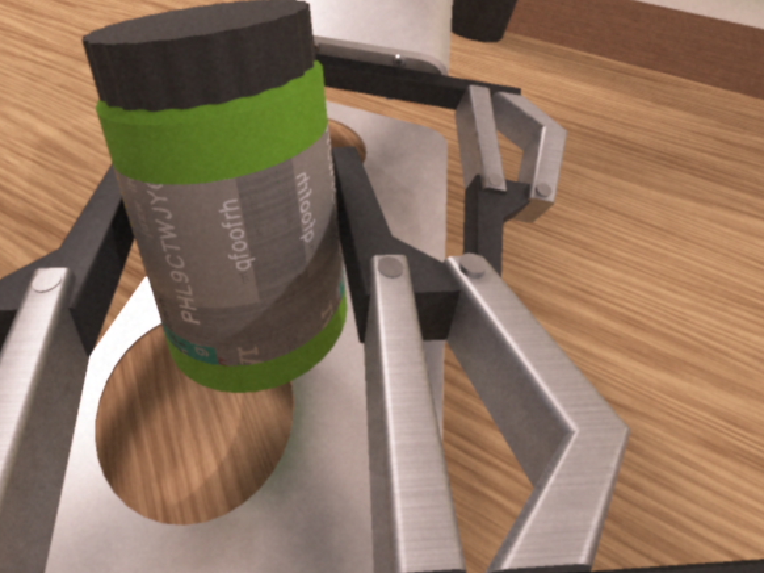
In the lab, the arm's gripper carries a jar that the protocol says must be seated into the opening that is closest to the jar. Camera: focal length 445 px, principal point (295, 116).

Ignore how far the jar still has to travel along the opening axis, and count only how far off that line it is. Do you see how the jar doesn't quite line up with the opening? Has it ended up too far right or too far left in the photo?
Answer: It's ended up too far right.

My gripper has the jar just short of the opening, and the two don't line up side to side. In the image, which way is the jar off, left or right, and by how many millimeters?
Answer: Right, 15.4 mm

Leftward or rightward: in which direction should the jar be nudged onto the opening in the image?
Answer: Leftward

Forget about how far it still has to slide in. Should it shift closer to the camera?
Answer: Yes

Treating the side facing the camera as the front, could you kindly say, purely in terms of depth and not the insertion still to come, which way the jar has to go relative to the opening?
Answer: Toward the front

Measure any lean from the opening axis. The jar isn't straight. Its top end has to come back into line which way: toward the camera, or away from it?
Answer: toward

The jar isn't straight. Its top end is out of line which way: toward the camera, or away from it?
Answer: away

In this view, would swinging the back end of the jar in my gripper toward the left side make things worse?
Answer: Yes

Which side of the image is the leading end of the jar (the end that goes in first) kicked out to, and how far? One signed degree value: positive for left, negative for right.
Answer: -13°

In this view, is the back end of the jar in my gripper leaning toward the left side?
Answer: Yes
